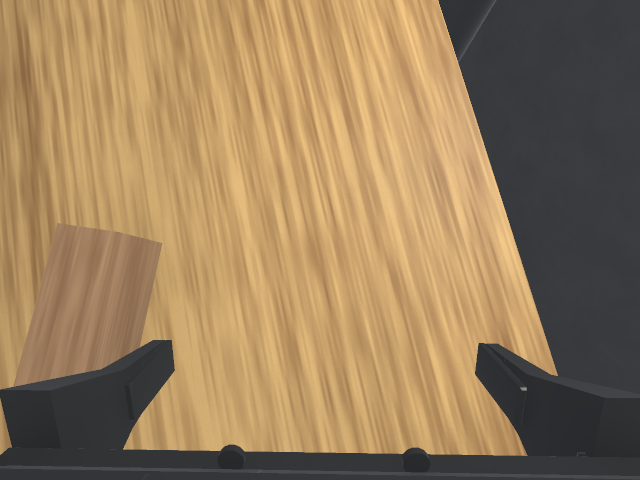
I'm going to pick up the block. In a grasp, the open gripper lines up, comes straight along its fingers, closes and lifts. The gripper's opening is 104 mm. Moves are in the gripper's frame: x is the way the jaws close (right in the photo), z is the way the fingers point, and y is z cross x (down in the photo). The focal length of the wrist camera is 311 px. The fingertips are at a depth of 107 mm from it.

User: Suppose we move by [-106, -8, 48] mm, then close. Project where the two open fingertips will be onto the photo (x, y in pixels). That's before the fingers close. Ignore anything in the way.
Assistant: [6, 282] and [214, 284]

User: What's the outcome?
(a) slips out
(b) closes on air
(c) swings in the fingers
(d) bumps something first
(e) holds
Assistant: e
